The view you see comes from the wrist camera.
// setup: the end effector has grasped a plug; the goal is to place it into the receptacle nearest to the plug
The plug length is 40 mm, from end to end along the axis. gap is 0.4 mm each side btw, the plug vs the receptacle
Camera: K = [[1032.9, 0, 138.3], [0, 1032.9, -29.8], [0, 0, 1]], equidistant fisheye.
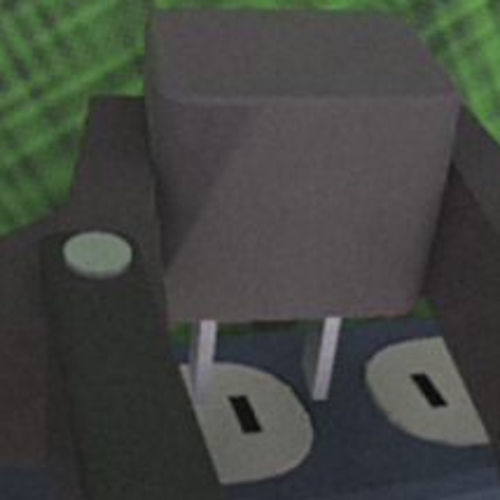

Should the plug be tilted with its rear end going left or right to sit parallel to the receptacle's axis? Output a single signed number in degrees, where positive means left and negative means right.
-0.4
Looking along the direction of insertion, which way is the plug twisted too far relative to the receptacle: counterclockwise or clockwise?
clockwise
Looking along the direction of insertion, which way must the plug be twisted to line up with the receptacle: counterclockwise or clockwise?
counterclockwise
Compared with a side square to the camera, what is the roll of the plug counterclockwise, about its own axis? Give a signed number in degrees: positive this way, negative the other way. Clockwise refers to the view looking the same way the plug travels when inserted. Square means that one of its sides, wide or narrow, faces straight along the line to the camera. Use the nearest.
13.3
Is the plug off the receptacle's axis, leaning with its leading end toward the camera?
no
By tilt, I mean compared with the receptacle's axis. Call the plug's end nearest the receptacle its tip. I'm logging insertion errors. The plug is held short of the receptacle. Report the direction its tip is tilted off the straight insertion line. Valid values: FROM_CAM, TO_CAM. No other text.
FROM_CAM
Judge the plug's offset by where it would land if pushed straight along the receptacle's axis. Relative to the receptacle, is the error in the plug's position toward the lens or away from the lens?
Toward the lens
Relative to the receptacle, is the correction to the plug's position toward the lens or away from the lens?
Away from the lens
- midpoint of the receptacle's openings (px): (190, 419)
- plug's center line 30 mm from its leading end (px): (286, 144)
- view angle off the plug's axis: 49.2°
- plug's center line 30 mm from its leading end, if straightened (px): (288, 135)
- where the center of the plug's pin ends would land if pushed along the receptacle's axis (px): (249, 429)
